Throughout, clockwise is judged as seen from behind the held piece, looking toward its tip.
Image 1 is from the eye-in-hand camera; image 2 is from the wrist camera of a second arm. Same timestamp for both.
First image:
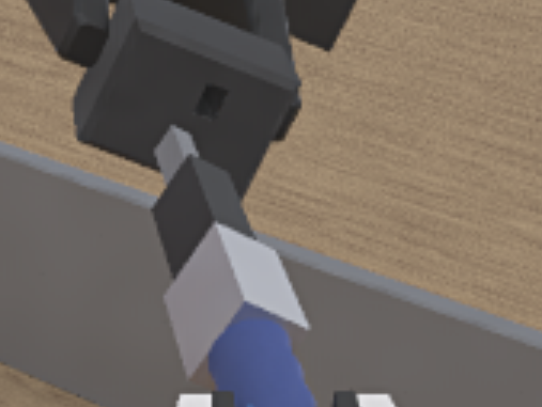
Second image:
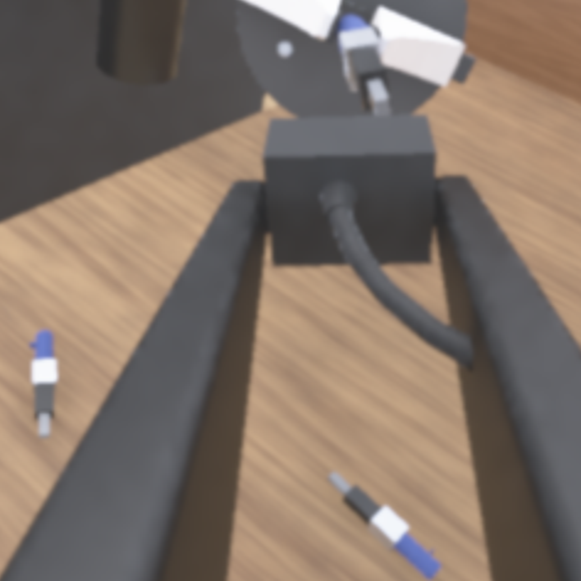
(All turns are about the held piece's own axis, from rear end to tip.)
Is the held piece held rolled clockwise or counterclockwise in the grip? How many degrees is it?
clockwise, 32 degrees
